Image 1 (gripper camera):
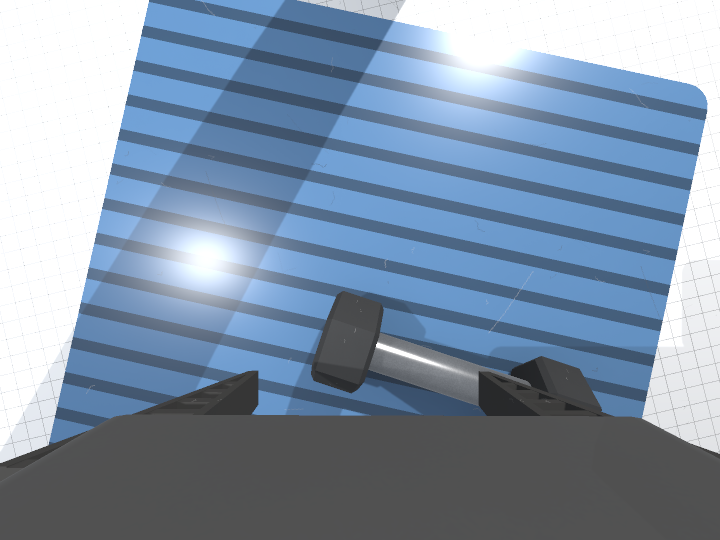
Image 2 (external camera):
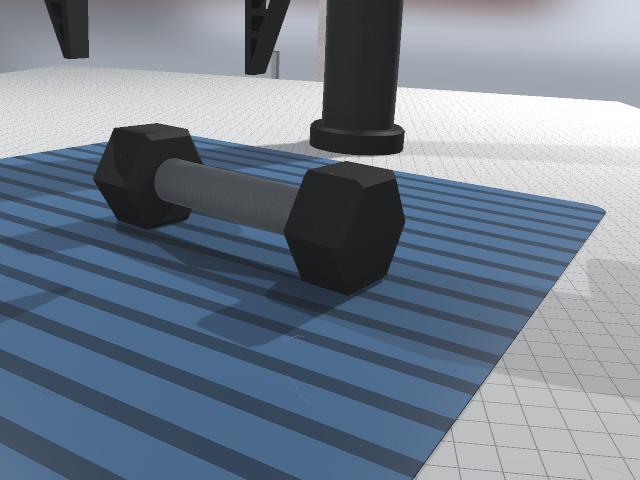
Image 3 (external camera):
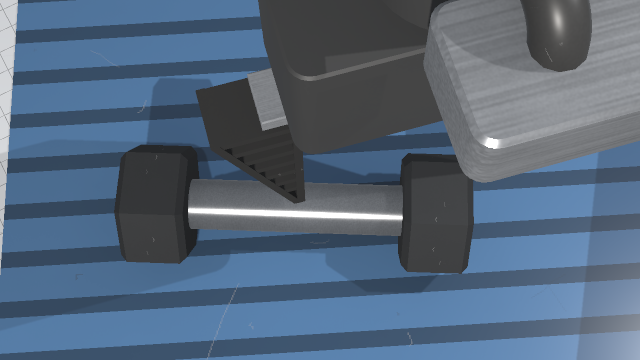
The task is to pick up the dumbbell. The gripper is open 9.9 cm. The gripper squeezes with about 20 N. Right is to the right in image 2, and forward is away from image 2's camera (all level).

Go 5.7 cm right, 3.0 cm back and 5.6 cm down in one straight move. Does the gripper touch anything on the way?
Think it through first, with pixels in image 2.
Path of the gripper's tip: [162, 65] to [265, 192]
Height above the table: 8.7 cm to 3.1 cm
After 5.3 cm, a finger hits the dumbbell at [142, 130].
Answer: Yes.
